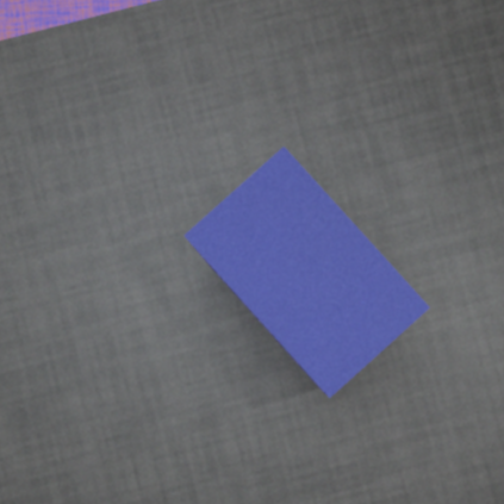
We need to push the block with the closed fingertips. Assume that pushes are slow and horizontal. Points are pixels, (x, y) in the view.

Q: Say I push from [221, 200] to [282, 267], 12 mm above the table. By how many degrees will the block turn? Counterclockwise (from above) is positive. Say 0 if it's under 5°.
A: 0
